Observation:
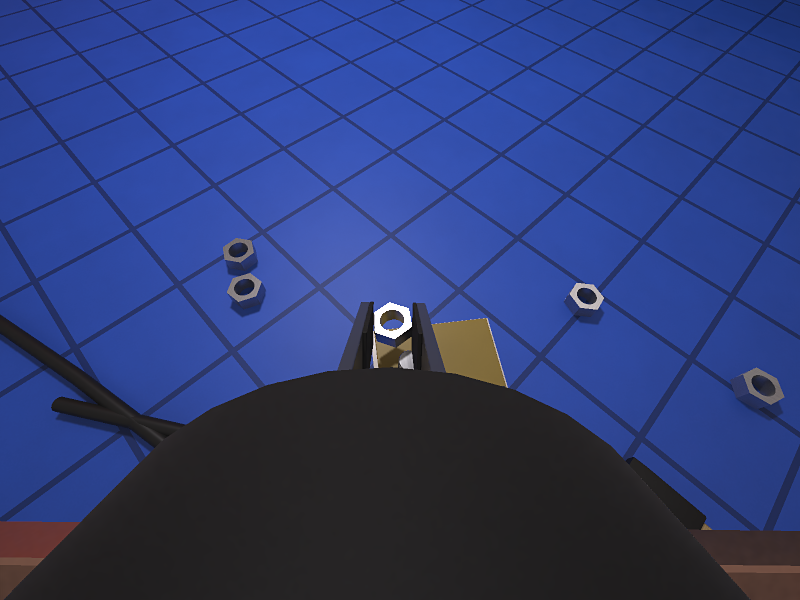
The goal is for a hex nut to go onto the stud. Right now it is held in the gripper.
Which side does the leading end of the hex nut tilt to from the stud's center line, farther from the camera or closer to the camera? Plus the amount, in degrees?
Closer, 3°
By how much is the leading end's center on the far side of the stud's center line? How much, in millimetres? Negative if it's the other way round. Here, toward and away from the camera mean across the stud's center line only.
13.6
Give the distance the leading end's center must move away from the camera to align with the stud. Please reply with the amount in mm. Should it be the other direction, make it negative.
-13.6
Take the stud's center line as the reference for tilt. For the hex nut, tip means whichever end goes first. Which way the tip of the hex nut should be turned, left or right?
It should be turned to the left.
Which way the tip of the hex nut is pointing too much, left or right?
It points too much to the right.
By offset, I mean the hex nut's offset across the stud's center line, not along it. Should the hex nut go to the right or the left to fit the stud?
It should go to the right.
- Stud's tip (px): (409, 360)
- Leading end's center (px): (393, 329)
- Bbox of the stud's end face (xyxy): [398, 350, 420, 371]
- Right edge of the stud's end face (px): (420, 361)
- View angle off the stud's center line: 22°
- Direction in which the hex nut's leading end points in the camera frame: [0.06, 0.56, 0.83]
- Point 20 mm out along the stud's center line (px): (412, 340)
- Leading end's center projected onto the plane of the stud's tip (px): (393, 330)
